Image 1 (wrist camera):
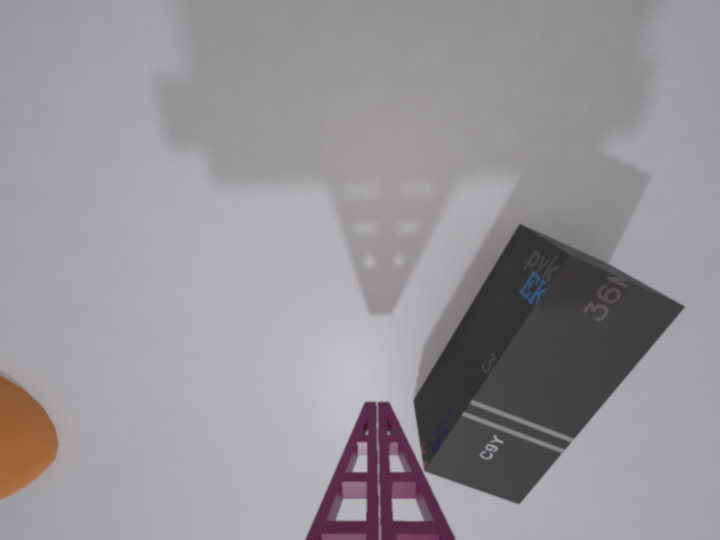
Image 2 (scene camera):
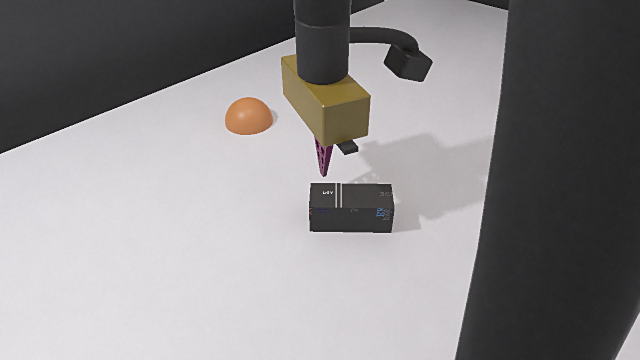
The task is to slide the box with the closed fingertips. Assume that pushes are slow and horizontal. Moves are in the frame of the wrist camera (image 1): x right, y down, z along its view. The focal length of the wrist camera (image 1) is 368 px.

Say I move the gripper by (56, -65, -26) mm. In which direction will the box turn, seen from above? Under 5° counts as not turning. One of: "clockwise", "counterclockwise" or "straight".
straight

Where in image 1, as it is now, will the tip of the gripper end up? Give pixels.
(595, 196)

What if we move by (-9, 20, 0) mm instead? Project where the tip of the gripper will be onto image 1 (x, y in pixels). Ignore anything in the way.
(349, 467)

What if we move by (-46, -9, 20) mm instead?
(257, 364)

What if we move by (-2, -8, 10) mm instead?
(371, 374)

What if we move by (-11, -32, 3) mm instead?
(344, 308)

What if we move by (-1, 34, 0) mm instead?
(373, 507)

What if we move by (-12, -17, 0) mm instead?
(340, 356)
